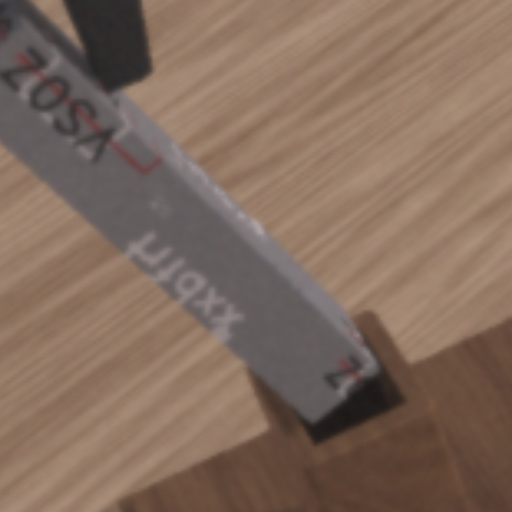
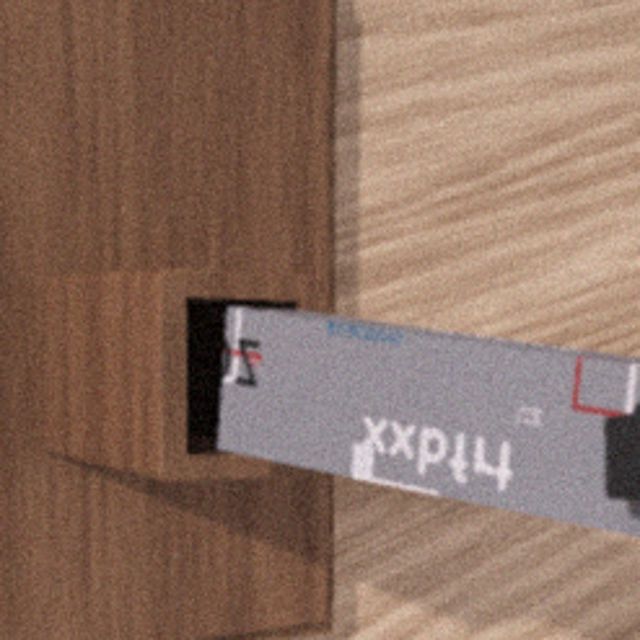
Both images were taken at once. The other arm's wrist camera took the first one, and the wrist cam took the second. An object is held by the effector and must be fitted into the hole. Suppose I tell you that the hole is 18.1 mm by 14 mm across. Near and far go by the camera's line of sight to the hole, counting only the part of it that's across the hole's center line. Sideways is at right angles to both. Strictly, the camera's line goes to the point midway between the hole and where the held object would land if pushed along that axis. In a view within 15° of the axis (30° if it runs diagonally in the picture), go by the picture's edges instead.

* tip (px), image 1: [329, 365]
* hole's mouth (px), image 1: [337, 385]
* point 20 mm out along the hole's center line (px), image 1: [298, 282]
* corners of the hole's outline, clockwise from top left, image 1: [269, 368], [360, 326], [408, 402], [314, 446]
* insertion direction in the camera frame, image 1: [0.11, 0.68, 0.72]
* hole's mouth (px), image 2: [244, 376]
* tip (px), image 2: [261, 378]
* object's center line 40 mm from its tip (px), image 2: [553, 428]
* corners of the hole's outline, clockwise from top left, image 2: [185, 296], [300, 301], [299, 451], [186, 456]
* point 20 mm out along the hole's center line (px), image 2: [327, 383]
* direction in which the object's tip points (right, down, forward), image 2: [-0.87, -0.15, 0.47]
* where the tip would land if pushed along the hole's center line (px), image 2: [245, 376]
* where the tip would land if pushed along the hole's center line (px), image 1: [336, 385]
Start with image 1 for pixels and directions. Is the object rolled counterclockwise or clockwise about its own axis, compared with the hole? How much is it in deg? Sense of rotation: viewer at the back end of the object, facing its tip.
clockwise, 1 degree
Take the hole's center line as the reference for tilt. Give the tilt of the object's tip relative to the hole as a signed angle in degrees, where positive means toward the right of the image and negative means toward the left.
+20°
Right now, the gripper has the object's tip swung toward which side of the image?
Right
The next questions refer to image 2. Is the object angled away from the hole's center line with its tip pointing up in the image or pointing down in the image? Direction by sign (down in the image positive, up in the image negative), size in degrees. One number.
-4
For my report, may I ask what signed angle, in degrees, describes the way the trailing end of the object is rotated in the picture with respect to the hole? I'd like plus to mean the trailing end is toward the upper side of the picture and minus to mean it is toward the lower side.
-4°
